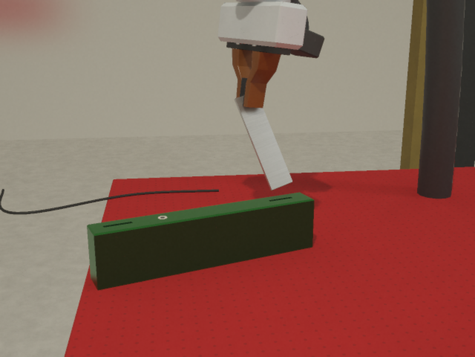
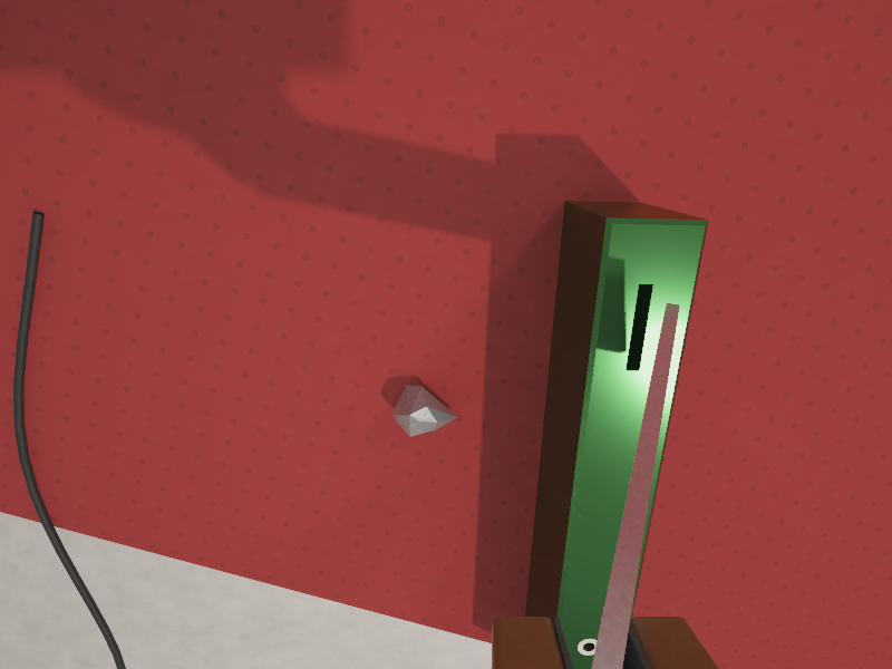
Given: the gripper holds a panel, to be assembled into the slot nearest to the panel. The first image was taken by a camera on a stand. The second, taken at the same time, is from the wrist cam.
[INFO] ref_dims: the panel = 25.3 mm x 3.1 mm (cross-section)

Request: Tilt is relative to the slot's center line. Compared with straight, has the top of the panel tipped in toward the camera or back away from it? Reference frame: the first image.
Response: It has tipped 16 degrees back away from the camera.

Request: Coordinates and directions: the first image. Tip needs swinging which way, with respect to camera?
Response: Away from the camera.

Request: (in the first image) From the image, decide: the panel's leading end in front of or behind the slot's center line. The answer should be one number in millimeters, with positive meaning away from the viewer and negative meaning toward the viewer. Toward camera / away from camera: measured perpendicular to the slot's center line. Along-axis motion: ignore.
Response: -1.2

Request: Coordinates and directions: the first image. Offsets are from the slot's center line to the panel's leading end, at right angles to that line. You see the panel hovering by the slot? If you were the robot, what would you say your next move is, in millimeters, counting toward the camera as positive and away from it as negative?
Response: -1.2 mm

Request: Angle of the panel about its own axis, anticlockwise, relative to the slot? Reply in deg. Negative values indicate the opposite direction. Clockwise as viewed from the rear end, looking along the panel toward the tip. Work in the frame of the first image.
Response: 1

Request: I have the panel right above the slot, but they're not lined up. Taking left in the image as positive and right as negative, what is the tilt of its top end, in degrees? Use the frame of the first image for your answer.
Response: 23°

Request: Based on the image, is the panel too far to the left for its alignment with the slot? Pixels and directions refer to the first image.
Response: No

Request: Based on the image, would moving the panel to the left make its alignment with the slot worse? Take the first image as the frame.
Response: No

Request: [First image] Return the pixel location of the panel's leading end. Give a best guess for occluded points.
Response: (281, 186)

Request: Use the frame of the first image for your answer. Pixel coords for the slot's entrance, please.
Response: (280, 199)

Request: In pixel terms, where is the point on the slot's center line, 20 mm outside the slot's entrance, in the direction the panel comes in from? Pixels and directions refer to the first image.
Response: (281, 180)

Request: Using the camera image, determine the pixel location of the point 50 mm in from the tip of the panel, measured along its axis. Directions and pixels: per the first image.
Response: (263, 139)

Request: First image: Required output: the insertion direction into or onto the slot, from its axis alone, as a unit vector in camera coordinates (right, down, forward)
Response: [0.00, 0.96, 0.27]

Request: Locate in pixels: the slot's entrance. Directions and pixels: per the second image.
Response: (639, 328)

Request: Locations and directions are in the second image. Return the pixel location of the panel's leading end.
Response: (664, 346)

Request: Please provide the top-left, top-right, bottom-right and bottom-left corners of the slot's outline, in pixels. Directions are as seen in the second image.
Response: (638, 284), (653, 284), (639, 370), (625, 370)

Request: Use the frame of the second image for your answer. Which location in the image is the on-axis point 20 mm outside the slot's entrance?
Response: (667, 355)

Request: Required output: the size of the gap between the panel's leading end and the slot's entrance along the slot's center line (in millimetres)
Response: 14.0 mm

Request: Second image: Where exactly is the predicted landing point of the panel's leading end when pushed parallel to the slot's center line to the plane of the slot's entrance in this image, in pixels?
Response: (644, 328)

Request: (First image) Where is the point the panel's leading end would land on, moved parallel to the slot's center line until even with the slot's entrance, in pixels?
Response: (281, 199)

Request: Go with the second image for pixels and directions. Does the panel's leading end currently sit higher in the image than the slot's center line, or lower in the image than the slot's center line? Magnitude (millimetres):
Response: Higher, 0.1 mm
